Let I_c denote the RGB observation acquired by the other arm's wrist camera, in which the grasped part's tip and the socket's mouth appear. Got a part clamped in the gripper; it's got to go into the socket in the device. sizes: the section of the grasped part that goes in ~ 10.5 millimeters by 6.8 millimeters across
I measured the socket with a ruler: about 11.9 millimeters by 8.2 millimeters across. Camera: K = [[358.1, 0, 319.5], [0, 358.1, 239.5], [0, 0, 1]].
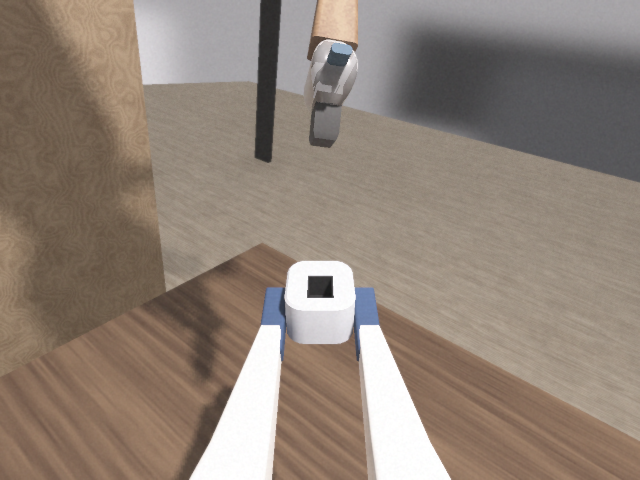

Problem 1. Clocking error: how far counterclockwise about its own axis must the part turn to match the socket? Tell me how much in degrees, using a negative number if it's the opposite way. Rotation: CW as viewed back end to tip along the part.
-7.1
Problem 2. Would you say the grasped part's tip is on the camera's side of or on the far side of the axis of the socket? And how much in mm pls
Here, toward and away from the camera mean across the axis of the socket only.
1.6 mm to the camera's side
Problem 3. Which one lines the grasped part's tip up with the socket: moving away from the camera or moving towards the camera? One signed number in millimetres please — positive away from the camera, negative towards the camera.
+1.6
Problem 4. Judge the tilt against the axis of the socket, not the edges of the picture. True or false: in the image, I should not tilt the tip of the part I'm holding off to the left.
True
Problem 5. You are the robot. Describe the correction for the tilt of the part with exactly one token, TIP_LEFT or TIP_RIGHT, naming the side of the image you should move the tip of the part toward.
TIP_RIGHT
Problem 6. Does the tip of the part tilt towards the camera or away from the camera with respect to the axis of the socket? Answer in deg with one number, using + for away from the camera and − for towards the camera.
-29.7
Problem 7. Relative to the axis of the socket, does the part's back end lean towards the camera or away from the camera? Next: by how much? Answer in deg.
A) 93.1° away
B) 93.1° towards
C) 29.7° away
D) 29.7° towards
C
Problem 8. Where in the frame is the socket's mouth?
(320, 286)
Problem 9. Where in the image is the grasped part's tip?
(322, 143)
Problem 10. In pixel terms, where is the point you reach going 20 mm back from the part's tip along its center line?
(329, 69)
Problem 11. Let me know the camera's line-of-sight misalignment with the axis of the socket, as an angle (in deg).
52.1
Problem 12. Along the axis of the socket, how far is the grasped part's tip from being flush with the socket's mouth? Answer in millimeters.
50.5 mm
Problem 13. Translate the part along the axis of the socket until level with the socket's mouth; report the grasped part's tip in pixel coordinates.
(322, 288)
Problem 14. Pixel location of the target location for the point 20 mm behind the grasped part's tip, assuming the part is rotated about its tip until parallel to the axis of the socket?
(323, 61)
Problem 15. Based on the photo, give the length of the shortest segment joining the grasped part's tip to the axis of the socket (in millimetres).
1.7
